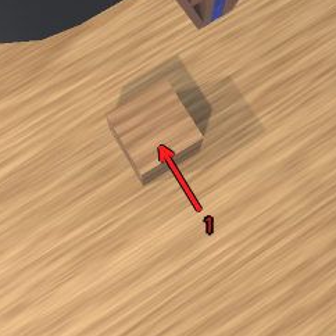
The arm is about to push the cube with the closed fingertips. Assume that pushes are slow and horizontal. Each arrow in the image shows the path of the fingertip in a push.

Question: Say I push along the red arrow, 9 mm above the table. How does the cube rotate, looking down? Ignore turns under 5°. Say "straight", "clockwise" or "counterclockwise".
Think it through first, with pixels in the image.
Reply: The push goes from (198, 209) to (161, 147).
In the image, it goes mostly up.
The center of mass is at (154, 133).
The push's line passes through the center of mass.
Pushing up, through the center of mass, slides it with almost no turn.
Answer: straight
